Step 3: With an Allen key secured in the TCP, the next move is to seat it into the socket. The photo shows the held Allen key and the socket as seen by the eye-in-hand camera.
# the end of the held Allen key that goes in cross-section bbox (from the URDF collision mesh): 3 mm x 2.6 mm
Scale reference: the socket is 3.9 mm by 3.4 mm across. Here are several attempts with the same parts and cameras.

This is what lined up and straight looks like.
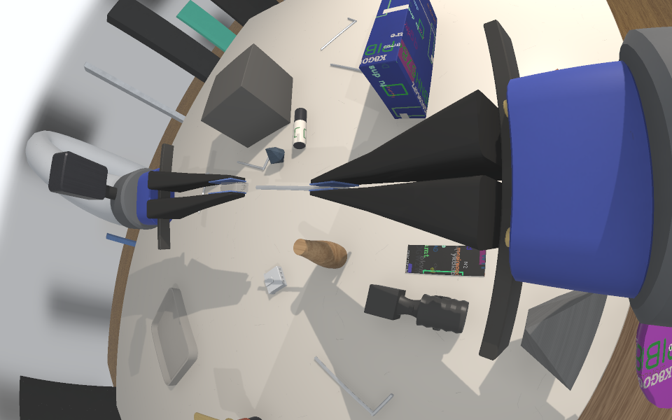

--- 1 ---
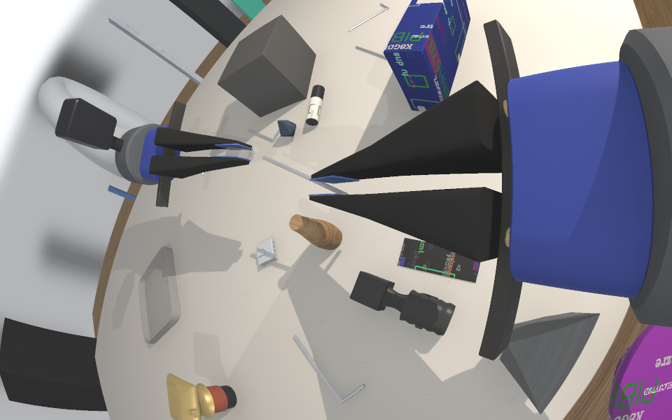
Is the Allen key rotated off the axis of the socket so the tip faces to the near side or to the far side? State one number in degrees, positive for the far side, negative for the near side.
1.5
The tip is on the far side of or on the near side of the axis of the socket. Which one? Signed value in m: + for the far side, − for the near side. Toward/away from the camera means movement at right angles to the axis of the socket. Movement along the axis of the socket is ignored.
0.003
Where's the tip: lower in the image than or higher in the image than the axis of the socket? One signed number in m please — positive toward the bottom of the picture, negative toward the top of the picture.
0.000
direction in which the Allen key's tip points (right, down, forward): [-0.83, -0.42, 0.37]

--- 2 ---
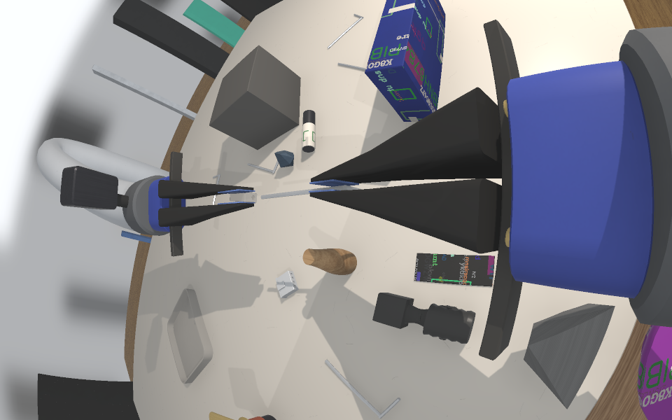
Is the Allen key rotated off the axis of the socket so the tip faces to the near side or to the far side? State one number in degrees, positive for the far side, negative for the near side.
3.6
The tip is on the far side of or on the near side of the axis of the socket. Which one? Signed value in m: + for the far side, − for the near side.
0.001
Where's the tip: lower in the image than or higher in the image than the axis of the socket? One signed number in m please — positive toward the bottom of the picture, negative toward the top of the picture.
-0.001
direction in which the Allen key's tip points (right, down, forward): [-0.87, 0.05, 0.49]

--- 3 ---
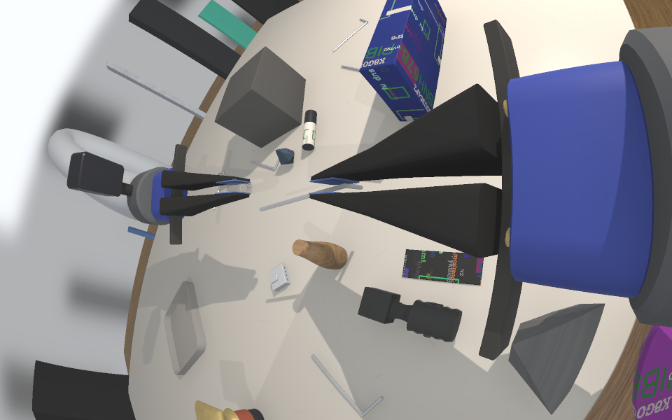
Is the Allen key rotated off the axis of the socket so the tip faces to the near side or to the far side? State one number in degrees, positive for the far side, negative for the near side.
-0.6
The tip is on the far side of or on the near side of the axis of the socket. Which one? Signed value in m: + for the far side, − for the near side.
-0.003
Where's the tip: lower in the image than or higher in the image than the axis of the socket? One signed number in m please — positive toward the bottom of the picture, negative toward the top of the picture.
0.015
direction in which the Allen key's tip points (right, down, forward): [-0.87, 0.20, 0.44]
